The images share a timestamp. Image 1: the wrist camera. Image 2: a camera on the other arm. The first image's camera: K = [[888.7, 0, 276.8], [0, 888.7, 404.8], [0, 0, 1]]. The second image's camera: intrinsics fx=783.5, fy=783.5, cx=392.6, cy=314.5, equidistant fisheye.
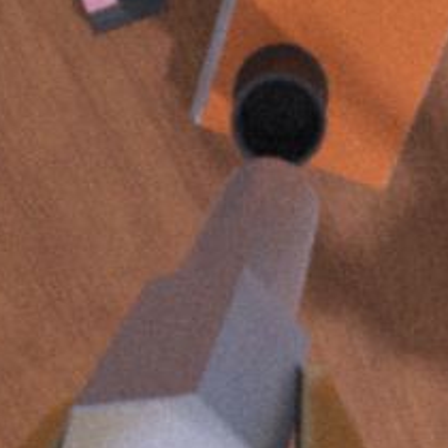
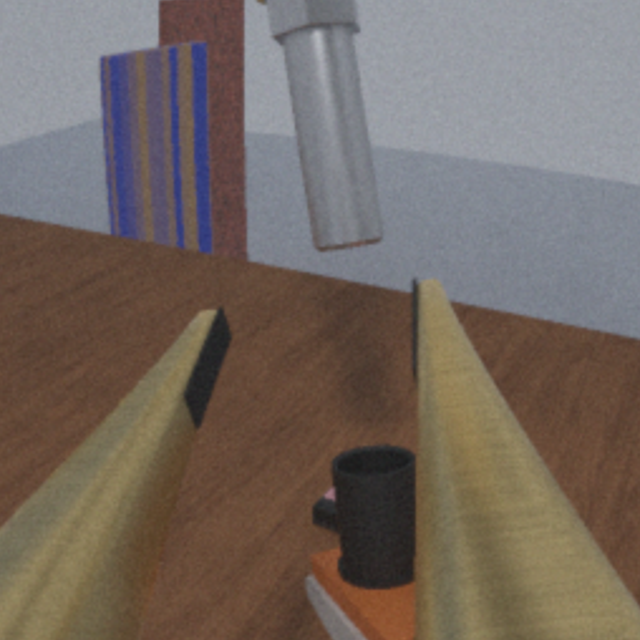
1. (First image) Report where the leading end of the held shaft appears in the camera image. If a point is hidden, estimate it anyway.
(269, 205)

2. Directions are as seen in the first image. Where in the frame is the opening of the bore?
(278, 123)

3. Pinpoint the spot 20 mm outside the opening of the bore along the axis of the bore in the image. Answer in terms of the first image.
(277, 138)

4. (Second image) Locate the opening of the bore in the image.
(373, 460)

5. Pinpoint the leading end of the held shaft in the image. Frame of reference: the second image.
(350, 246)

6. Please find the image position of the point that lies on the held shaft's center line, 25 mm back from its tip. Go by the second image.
(339, 180)

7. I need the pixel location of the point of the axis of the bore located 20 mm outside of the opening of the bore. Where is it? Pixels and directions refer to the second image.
(368, 412)

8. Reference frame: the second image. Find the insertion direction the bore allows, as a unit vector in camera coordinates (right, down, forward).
[0.08, 0.98, 0.19]

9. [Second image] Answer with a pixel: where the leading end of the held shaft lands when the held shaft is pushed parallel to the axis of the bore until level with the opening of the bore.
(369, 461)

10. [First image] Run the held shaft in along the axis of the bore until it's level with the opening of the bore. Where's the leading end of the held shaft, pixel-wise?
(276, 127)

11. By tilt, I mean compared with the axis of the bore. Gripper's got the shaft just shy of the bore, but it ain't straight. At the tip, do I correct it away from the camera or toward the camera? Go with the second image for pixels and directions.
Away

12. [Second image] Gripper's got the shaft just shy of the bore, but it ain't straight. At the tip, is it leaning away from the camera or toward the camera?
Toward

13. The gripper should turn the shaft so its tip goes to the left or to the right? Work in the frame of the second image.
So the tip goes to the left.

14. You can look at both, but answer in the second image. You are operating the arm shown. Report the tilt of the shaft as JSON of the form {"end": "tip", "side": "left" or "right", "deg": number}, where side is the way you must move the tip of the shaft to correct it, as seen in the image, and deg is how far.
{"end": "tip", "side": "left", "deg": 4}

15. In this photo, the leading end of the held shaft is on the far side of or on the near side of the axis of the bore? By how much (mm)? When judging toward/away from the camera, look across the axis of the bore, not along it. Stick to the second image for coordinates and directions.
0 mm

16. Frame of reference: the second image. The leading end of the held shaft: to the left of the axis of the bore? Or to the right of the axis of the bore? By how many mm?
1 mm left

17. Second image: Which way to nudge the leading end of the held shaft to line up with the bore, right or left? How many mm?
1 mm right
